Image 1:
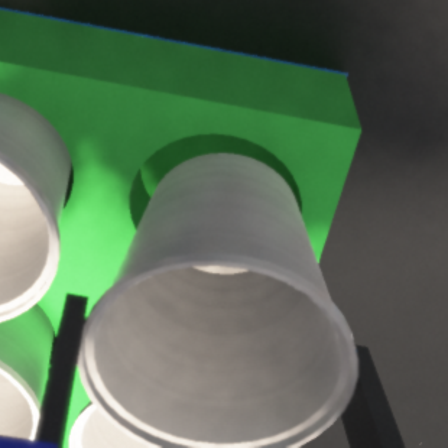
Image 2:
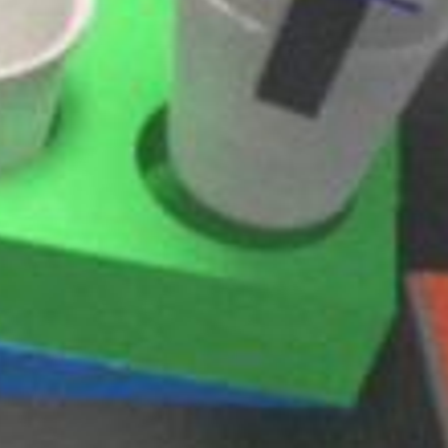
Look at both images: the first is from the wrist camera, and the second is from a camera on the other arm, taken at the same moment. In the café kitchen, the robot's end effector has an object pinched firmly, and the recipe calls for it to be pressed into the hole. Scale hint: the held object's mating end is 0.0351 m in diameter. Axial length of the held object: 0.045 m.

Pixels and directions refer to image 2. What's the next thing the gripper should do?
It's lined up and straight, so push it straight in.
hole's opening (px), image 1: (214, 209)
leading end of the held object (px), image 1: (223, 216)
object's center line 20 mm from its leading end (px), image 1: (220, 274)
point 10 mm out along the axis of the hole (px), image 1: (212, 234)
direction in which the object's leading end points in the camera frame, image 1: [0.06, -0.45, 0.89]
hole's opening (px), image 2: (247, 165)
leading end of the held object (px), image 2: (264, 154)
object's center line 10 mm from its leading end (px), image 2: (275, 114)
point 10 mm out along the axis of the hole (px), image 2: (258, 125)
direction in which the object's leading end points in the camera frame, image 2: [-0.24, 0.55, 0.80]
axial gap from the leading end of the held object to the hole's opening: 5.3 mm
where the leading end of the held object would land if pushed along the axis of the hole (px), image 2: (258, 175)
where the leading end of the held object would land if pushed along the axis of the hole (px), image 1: (224, 203)
